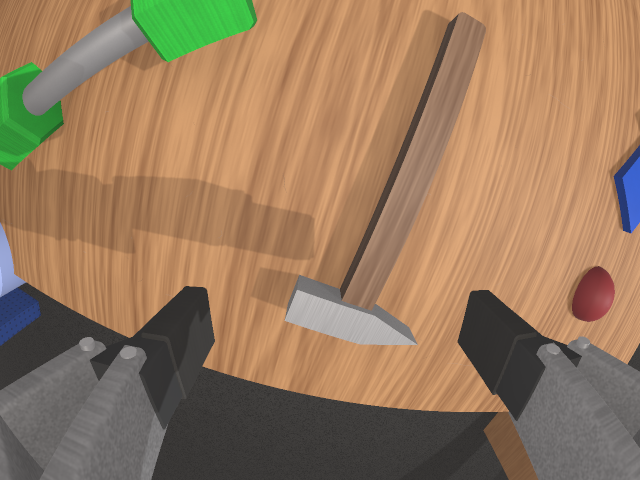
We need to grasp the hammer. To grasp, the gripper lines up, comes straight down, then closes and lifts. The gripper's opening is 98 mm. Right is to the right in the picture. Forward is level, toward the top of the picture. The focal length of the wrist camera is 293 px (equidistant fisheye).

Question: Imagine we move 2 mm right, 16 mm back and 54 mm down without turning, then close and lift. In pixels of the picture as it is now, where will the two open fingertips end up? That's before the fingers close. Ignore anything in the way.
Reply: (250, 291) and (421, 293)

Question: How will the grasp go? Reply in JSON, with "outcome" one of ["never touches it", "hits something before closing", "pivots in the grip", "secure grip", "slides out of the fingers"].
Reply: {"outcome": "secure grip"}
